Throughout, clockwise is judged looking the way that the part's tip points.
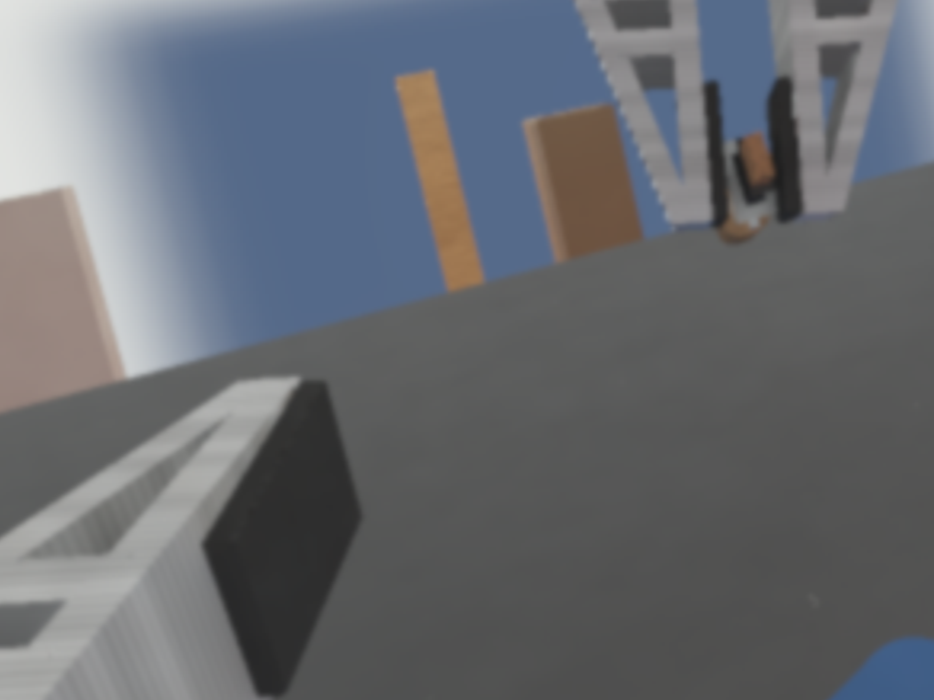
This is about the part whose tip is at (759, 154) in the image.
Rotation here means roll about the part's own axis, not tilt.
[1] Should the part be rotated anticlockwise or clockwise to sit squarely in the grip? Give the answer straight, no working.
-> anticlockwise
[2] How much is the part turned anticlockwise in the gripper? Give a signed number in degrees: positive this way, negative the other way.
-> -12
